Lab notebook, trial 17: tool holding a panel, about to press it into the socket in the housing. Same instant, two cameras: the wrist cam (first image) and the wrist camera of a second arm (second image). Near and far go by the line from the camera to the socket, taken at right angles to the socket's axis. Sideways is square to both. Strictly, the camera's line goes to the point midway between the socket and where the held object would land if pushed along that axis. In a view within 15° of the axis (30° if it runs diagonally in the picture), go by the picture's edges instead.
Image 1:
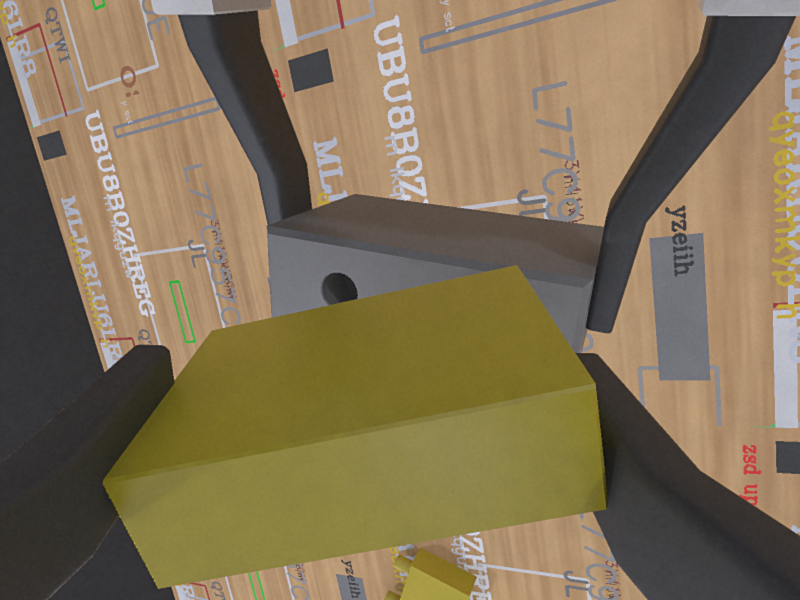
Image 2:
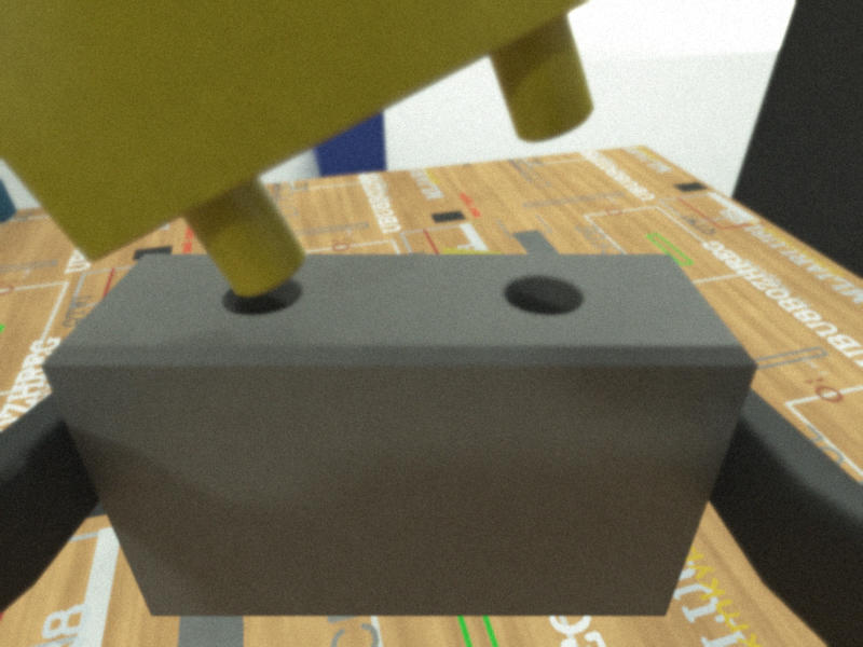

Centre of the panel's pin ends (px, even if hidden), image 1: (374, 315)
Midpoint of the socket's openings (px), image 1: (406, 305)
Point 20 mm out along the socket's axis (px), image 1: (367, 340)
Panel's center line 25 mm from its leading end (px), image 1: (369, 376)
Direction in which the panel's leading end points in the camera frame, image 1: [-0.01, -0.37, 0.93]
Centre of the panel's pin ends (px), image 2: (415, 200)
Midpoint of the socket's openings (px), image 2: (402, 293)
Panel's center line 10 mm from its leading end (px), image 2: (374, 114)
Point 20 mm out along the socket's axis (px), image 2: (397, 129)
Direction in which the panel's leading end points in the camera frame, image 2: [0.40, 0.77, 0.50]
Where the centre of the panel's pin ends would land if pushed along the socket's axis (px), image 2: (417, 302)
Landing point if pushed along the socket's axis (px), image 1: (399, 295)

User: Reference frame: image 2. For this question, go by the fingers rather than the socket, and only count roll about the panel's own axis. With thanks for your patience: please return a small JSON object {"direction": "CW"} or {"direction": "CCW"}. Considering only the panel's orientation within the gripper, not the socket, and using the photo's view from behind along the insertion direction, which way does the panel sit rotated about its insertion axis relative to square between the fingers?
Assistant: {"direction": "CCW"}

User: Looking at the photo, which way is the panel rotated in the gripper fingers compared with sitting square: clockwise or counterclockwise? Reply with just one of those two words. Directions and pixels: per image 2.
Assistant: counterclockwise

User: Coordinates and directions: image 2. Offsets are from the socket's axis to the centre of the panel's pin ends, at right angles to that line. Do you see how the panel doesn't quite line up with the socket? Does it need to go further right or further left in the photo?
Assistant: It needs to go further left.

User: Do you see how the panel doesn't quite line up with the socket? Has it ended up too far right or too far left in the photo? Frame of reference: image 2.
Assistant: It's ended up too far right.

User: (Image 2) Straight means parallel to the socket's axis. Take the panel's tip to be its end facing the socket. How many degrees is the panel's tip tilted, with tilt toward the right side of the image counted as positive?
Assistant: 24°

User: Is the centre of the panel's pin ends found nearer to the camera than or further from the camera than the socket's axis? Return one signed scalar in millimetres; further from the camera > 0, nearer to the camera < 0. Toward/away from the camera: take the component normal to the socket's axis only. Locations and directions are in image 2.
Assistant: -2.3

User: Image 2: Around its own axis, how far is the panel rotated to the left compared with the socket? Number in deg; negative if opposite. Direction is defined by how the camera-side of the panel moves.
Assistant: -15

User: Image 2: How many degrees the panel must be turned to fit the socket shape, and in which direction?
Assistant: 15° clockwise

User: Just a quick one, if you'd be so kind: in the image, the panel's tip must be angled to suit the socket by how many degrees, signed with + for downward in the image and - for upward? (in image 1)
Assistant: +17°

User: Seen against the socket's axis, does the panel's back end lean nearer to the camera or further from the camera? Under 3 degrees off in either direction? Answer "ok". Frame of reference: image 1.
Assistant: Nearer

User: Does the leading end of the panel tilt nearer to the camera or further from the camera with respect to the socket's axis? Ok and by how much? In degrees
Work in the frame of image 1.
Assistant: 17 degrees further
